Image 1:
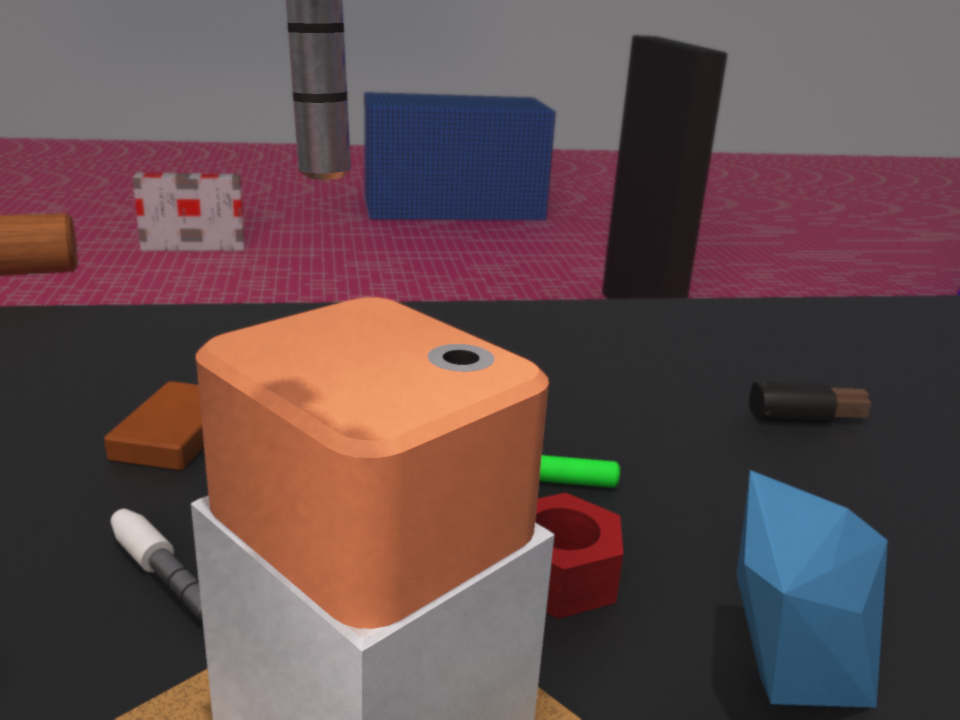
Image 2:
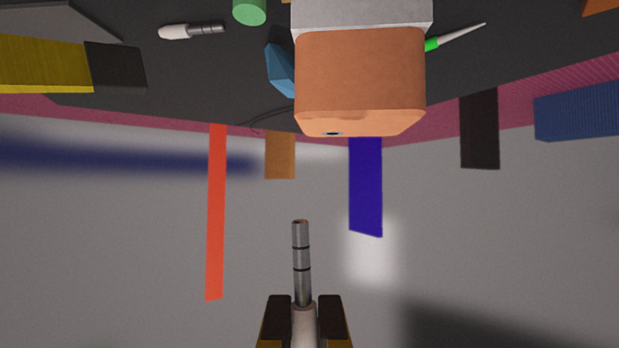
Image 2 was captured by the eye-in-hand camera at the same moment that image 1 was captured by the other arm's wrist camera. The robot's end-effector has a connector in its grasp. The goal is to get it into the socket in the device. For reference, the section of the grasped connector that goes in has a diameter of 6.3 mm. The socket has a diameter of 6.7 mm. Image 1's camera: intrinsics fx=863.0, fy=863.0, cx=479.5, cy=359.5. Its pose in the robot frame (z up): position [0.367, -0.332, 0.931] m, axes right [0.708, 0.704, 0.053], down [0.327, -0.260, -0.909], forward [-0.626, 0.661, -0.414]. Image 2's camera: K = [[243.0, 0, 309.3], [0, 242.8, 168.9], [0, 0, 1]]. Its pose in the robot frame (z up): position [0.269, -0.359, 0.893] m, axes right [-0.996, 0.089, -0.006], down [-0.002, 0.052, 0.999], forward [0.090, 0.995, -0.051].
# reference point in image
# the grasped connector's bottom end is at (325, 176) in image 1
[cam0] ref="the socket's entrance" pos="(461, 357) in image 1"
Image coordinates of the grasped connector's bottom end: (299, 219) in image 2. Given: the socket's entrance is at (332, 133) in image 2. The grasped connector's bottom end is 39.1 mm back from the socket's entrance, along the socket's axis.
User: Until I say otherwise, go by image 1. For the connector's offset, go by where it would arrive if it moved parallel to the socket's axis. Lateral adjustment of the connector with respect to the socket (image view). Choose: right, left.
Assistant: Right
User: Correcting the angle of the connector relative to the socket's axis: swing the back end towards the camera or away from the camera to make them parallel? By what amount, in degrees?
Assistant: Towards, 2 degrees
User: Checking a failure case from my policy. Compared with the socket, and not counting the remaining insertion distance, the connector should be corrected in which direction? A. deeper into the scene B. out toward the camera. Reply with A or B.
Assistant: A
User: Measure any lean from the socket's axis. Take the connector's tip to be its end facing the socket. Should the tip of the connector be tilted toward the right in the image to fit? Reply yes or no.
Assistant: no
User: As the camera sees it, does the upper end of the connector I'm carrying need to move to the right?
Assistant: Yes
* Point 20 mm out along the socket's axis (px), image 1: (466, 249)
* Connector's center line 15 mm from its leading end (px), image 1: (317, 45)
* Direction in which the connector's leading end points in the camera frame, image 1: [-0.01, 0.92, 0.39]
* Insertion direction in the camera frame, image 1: [-0.05, 0.91, 0.41]
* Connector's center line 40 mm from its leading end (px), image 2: (304, 333)
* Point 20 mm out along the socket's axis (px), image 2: (332, 171)
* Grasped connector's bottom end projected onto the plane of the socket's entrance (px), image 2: (300, 114)
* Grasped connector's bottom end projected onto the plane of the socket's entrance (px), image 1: (331, 452)
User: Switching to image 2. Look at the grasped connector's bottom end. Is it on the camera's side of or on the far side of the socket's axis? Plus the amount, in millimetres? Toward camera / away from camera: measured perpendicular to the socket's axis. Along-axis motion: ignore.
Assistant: Camera's side, 36.4 mm
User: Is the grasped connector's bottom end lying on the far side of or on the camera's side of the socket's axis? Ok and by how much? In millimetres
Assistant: Camera's side, 36.4 mm
